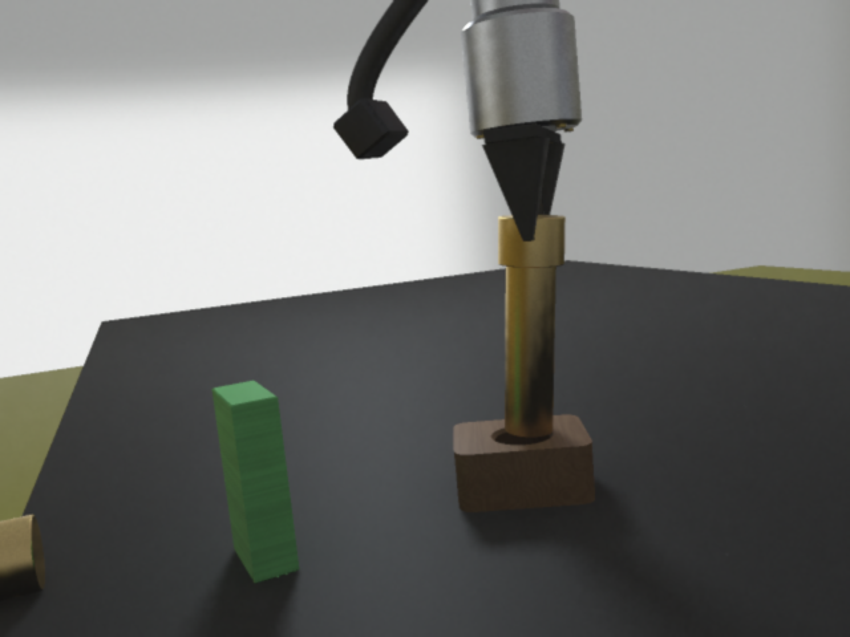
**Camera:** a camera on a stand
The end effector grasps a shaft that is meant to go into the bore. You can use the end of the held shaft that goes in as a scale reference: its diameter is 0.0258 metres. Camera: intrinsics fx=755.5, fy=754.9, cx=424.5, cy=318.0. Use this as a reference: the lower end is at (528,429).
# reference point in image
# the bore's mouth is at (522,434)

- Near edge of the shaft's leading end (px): (529,437)

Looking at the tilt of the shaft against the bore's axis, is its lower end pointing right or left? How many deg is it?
5° left

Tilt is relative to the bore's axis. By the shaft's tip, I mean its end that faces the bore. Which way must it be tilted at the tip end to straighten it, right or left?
right
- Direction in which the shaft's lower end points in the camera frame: [0.01, 0.98, 0.18]

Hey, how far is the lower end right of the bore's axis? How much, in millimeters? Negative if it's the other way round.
3.8

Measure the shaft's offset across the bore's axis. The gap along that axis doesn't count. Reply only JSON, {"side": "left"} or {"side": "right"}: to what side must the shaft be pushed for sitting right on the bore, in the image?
{"side": "left"}
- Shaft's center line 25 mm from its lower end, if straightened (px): (525,384)
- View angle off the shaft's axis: 71°
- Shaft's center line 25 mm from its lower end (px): (529,384)
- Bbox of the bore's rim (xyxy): [494, 426, 549, 443]
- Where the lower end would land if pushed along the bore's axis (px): (528,431)
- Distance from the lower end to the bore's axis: 6.6 mm
